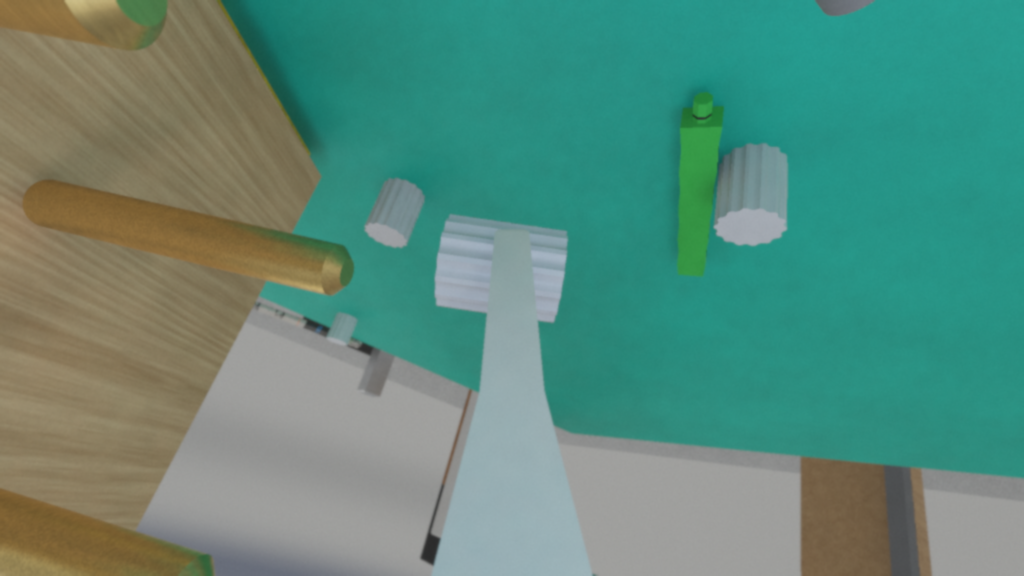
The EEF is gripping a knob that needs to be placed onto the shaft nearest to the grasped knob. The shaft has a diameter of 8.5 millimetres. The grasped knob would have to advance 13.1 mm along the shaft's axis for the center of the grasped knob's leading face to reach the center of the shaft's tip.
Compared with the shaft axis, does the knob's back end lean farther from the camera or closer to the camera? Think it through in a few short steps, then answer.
If it were straight, the knob would be seen about 75° from end-on
It's seen about 81° from end-on
Its back end leans 81 - 75 = 6° farther from the camera, so its leading end points closer to the camera
=> farther
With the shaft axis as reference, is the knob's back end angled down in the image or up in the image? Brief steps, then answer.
Leading end at [445, 260]
20 mm back along its center line: [556, 276]
If it were straight, that would be at [555, 285]
The difference has a component of 9.0 px up in the image
At about 5.73 px/mm, that's 9.0 / 5.73 = 1.6 mm
Its back end leans asin(1.6 / 20) = 5° that way, so its leading end points down in the image
=> up
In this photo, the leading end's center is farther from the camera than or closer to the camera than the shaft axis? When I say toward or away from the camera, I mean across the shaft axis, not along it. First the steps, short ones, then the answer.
Leading end at [445, 260], shaft at [347, 272]
Gap along the axis ≈ 13.1 mm
Pushed straight on, it lands at [375, 245]
Its miss has a component of 21.7 px farther from the camera
Scale that way ≈ 2.55 px/mm
Offset = 21.7 / 2.55 = 8.5 mm
=> farther
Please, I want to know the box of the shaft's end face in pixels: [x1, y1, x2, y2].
[339, 258, 354, 286]
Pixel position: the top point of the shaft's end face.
[350, 258]
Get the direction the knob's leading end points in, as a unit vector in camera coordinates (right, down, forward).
[-0.99, -0.14, 0.01]
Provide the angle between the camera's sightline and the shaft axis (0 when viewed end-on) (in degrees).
64°
